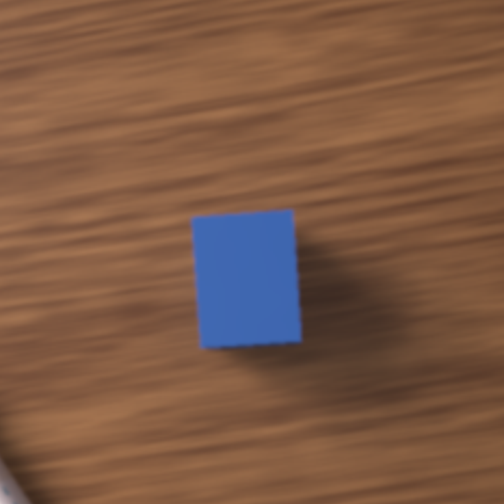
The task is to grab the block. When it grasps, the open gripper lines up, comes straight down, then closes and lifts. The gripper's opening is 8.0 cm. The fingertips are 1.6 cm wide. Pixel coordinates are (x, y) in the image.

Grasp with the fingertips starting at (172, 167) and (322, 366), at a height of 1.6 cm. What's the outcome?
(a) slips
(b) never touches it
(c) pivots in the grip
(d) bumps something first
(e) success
e
